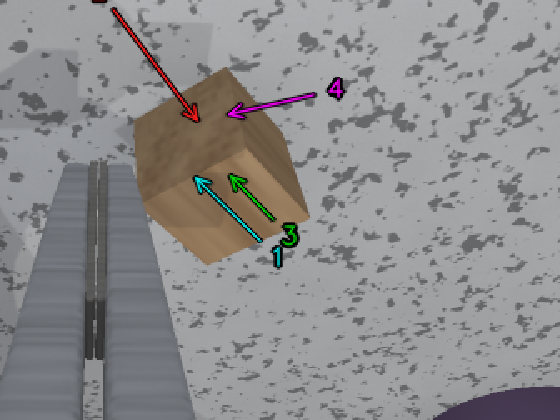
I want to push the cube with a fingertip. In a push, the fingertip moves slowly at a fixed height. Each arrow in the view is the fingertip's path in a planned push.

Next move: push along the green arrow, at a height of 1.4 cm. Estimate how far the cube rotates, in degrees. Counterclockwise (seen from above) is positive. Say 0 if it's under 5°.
0
